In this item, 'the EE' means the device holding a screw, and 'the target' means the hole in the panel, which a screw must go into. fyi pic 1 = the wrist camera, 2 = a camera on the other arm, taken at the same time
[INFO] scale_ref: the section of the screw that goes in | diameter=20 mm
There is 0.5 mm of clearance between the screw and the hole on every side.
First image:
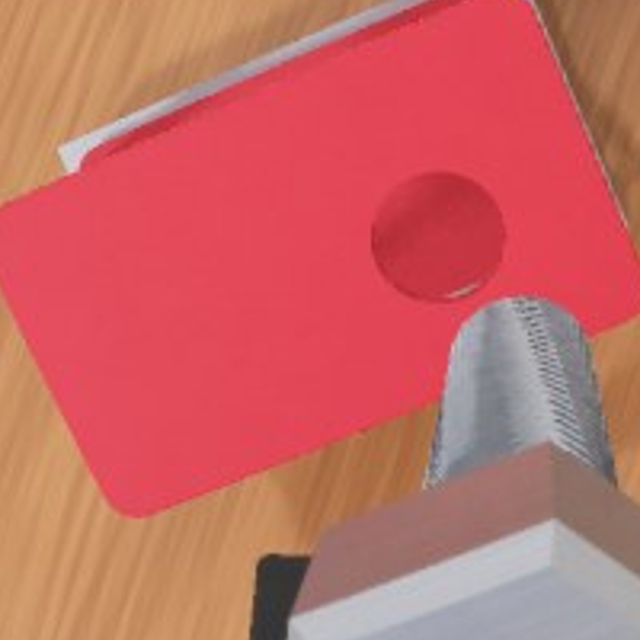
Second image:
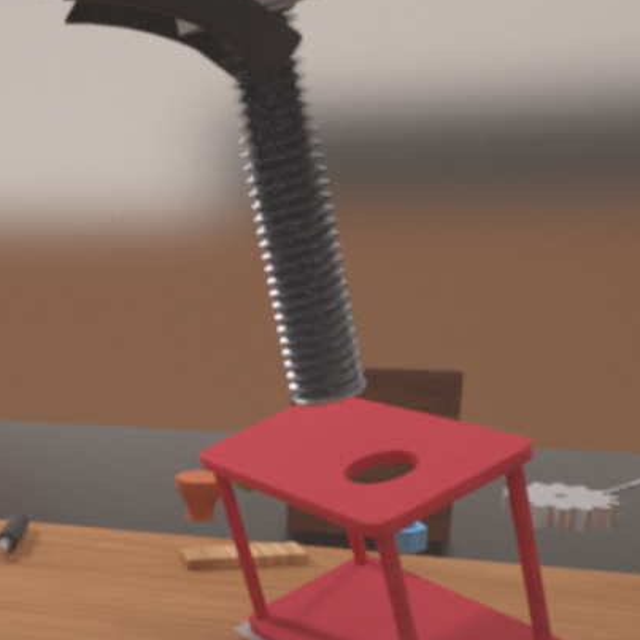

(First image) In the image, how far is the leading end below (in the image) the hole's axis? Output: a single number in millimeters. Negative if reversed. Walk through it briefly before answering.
Leading end at (521, 363), hole at (438, 238)
Gap along the axis ≈ 29.9 mm
Pushed straight in, it lands at (512, 308)
Its miss has a component of 71.0 px down in the image
Scale that way ≈ 6.26 px/mm
Offset = 71.0 / 6.26 = 11.3 mm
=> 11.3
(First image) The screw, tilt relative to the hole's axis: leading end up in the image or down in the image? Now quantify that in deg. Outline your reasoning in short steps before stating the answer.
Leading end at (521, 363)
50 mm back along its center line: (520, 477)
If it were straight, that would be at (544, 499)
The difference has a component of 21.5 px up in the image
At about 8.85 px/mm, that's 21.5 / 8.85 = 2.4 mm
Its rear end leans asin(2.4 / 50) = 3° that way, so its leading end points down in the image
=> down, 3°
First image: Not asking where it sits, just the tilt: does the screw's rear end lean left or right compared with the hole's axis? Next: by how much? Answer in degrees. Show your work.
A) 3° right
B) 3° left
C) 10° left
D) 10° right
Leading end at (521, 363)
50 mm back along its center line: (520, 477)
If it were straight, that would be at (544, 499)
The difference has a component of 23.6 px left
At about 9.57 px/mm, that's 23.6 / 9.57 = 2.5 mm
Its rear end leans asin(2.5 / 50) = 3° that way, so its leading end points right
=> B
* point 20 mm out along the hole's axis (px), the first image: (437, 267)
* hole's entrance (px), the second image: (380, 466)
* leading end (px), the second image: (329, 394)
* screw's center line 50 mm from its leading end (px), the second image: (292, 205)
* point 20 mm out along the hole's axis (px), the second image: (366, 402)
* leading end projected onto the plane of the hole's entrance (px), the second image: (352, 493)
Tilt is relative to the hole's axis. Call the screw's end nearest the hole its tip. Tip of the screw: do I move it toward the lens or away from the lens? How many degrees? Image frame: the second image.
Away from the lens, 3°
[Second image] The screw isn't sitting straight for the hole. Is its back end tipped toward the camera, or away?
Away
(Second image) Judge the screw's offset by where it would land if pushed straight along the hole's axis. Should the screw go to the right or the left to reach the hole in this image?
The right
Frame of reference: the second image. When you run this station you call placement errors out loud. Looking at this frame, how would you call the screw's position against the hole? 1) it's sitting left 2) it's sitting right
1
